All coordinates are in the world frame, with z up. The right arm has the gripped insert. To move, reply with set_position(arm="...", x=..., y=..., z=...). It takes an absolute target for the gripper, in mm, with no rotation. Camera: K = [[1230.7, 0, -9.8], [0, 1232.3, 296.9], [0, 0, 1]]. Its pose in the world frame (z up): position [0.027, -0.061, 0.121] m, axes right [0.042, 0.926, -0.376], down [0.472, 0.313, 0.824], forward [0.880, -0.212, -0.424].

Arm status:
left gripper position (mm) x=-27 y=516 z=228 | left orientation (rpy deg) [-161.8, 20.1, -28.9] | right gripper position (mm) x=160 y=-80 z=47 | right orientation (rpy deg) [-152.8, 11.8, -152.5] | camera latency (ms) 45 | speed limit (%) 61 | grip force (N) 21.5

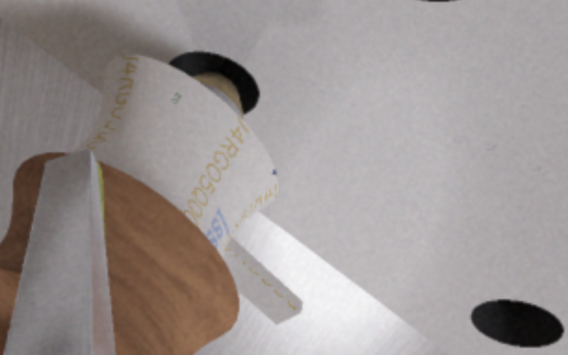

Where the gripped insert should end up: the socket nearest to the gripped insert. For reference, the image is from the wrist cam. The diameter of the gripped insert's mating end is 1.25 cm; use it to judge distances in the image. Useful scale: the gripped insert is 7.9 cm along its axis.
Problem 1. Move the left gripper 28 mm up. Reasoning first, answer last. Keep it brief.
Now at x=-27 y=516 z=228
Move by x=0 y=0 z=28
x: -27 + 0 = -27
y: 516 + 0 = 516
z: 228 + 28 = 256
Answer: set_position(arm="left", x=-27, y=516, z=256)

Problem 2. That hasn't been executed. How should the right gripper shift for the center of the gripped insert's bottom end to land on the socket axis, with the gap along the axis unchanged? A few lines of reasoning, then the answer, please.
Now at x=160 y=-80 z=47
Move by x=3 y=-1 z=0
x: 160 + 3 = 163
y: -80 - 1 = -81
z: 47 + 0 = 47
Answer: set_position(arm="right", x=163, y=-81, z=47)

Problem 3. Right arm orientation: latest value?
[-152.8, 11.8, -152.5]
